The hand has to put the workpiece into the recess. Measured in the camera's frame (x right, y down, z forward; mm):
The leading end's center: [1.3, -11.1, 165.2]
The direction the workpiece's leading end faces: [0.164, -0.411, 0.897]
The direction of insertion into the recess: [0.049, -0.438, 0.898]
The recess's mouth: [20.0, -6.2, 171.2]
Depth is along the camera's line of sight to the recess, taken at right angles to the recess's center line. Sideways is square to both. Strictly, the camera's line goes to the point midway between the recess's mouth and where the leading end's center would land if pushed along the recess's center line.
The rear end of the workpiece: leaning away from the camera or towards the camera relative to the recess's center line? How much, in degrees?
1.7° towards
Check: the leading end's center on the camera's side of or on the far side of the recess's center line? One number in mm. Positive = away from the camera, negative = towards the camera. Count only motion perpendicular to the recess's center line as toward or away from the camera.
-7.9
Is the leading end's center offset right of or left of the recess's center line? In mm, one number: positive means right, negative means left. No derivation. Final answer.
-18.1
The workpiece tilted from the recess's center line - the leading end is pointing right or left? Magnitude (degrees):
6.6° right
